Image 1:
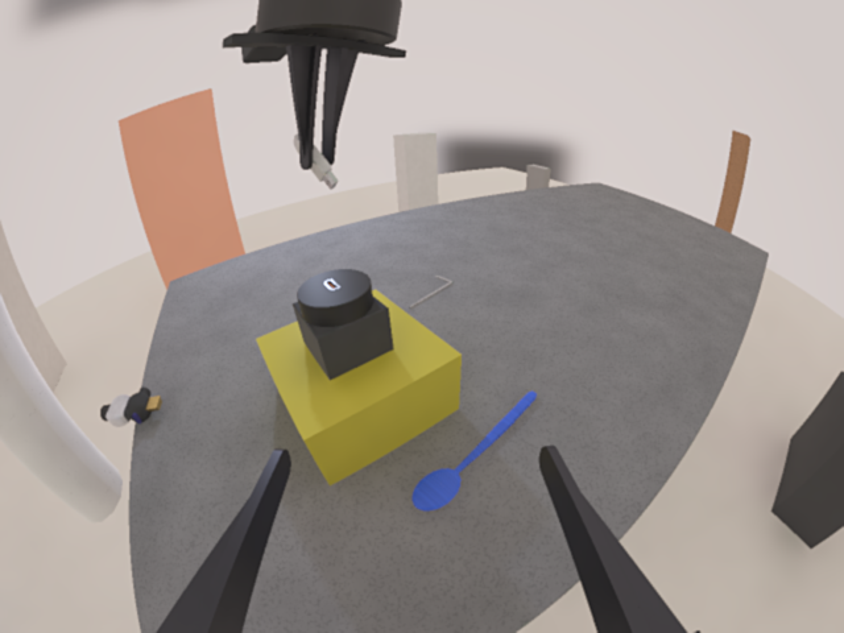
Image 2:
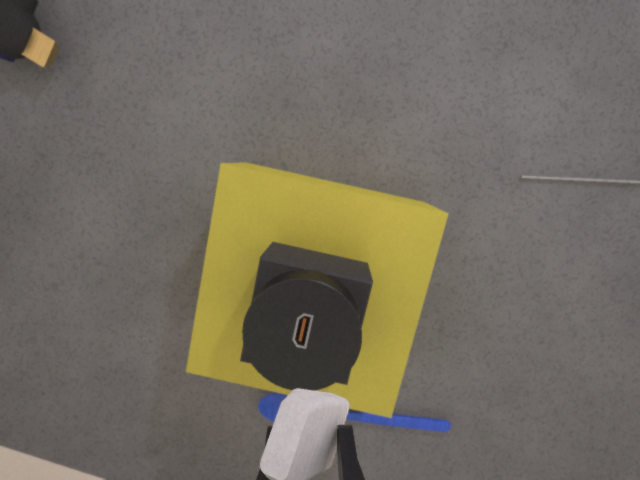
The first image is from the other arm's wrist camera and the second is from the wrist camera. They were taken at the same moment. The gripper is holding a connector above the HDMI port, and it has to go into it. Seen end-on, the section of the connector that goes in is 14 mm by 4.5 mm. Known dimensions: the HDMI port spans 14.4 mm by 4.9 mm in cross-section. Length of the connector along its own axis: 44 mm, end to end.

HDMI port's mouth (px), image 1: (331, 284)
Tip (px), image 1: (334, 186)
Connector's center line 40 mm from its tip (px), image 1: (300, 141)
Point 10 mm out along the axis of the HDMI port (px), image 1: (328, 272)
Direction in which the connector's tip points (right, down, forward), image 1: [0.58, 0.76, 0.31]
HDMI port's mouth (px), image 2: (302, 330)
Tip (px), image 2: (335, 428)
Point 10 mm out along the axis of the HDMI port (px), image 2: (300, 340)
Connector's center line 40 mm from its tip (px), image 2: (290, 437)
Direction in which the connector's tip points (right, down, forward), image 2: [0.26, 0.36, 0.90]
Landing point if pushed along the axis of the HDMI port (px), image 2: (336, 332)
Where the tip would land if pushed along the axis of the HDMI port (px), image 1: (348, 276)
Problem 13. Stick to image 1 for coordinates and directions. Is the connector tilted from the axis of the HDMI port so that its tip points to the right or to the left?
Right
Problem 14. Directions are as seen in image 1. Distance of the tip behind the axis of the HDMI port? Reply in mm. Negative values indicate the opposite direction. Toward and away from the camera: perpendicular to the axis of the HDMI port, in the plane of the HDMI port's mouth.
+7.7
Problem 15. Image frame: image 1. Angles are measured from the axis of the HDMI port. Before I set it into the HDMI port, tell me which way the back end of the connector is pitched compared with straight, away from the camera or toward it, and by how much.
Away from the camera by 22°
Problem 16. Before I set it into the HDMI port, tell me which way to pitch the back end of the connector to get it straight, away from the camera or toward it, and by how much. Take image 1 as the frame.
Toward the camera by 22°
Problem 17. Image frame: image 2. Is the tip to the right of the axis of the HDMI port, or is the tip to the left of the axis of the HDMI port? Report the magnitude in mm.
Right, 15.4 mm
